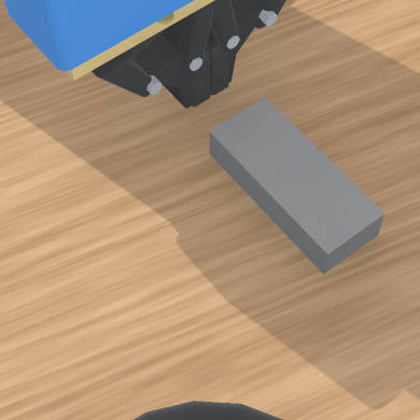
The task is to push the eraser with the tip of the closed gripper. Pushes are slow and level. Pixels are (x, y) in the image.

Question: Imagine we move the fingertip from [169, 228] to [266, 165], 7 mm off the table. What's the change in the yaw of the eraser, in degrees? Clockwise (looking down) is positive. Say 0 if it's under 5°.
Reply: 30
